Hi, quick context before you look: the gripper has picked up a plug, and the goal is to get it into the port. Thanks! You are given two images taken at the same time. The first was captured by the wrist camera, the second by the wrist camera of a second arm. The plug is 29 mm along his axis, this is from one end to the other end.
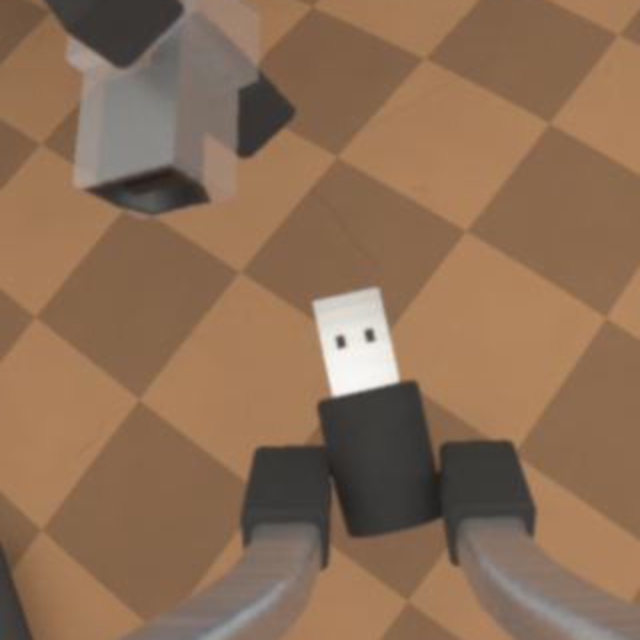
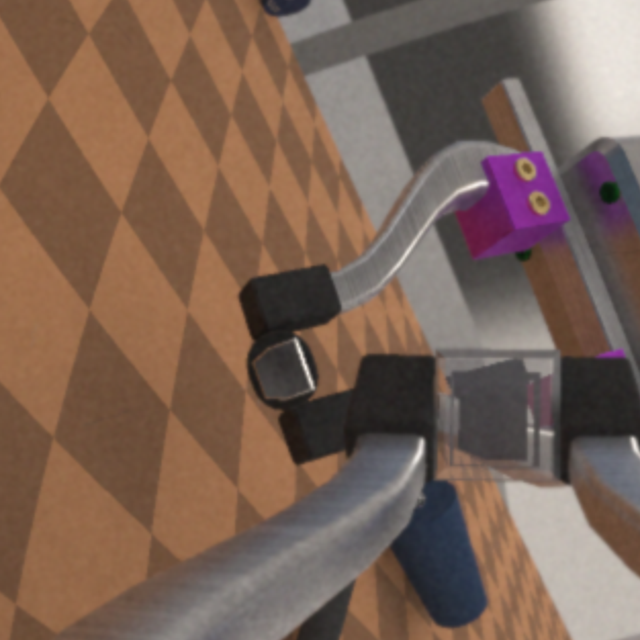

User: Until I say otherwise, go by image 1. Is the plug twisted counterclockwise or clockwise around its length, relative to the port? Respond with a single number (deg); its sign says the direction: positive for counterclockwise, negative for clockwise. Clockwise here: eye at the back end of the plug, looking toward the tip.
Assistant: -21
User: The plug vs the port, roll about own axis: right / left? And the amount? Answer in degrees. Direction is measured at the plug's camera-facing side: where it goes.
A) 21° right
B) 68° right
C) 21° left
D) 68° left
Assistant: A
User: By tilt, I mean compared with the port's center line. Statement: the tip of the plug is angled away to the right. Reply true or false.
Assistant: false
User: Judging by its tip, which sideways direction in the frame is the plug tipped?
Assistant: Left
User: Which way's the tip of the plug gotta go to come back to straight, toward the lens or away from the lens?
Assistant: Away
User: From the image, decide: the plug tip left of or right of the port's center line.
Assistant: right
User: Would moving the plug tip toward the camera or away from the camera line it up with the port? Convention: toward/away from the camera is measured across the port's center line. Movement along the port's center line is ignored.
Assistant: toward
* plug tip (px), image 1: [345, 295]
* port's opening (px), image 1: [154, 193]
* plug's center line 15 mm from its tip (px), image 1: [371, 413]
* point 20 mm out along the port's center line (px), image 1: [148, 398]
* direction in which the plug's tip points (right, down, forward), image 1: [-0.22, -0.97, -0.05]
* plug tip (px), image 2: [281, 372]
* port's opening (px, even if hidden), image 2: [493, 423]
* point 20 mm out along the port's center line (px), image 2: [490, 428]
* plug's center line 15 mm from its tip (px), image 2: [282, 370]
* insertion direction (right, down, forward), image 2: [0.02, -0.15, -0.99]
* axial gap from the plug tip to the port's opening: 4 mm
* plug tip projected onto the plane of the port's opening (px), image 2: [275, 369]
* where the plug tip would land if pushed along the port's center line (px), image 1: [344, 265]
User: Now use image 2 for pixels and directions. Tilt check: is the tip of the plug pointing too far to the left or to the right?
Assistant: right
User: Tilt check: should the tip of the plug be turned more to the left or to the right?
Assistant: left
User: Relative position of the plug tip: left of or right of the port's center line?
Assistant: left
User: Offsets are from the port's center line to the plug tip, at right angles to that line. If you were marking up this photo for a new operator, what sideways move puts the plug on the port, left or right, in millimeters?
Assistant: Right, 31 mm
